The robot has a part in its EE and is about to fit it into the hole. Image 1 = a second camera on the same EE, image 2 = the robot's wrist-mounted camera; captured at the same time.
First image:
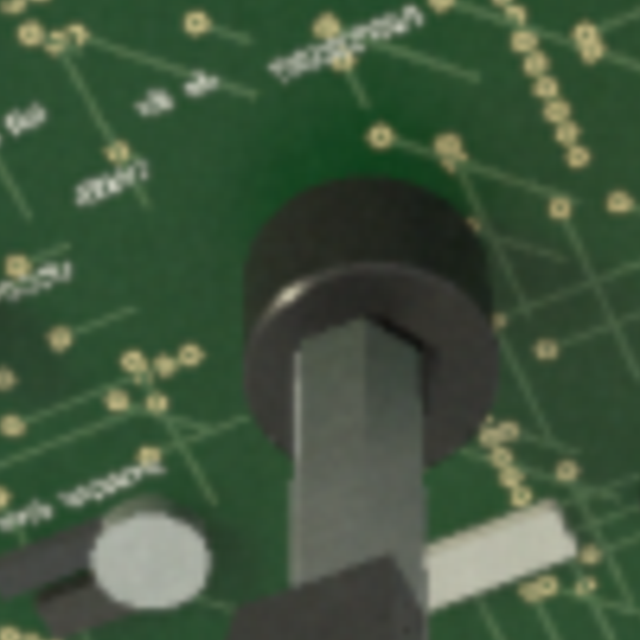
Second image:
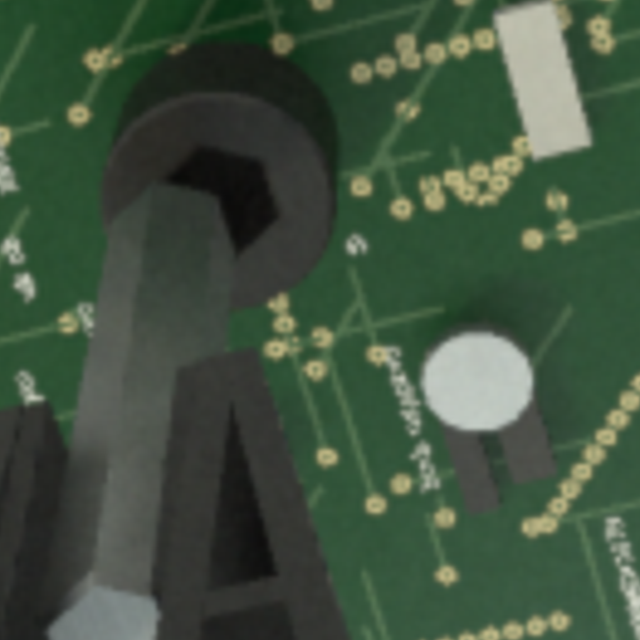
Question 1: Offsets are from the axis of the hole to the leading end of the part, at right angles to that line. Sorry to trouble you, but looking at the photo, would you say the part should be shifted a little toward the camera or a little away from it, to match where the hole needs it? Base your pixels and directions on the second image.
toward

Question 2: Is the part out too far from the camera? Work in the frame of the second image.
Yes

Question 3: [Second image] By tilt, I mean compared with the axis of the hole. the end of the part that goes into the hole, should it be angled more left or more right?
right

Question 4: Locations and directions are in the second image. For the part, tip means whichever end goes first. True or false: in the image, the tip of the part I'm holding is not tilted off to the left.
False

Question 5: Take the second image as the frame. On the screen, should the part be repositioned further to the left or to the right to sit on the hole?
It should be repositioned further to the right.

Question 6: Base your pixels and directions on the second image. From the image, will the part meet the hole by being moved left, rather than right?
No
